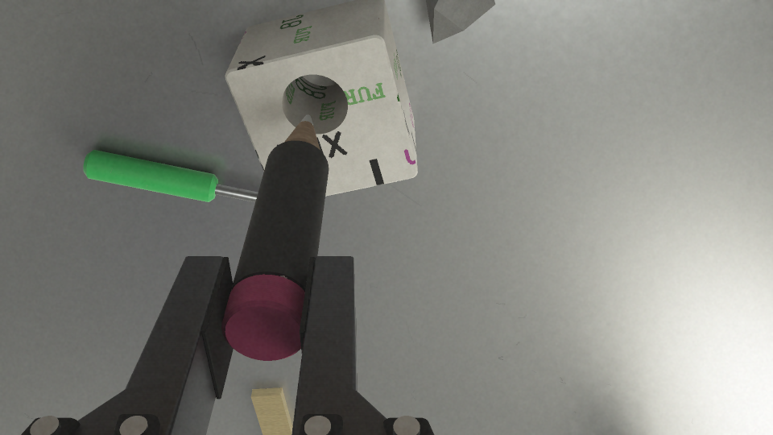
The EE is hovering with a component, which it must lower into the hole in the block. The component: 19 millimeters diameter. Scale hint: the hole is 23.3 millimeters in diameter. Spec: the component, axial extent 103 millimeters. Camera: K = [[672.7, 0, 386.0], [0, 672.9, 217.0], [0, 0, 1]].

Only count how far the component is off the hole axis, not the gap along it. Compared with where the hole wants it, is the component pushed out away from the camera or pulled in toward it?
Pushed out
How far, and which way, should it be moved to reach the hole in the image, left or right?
1.6 mm right
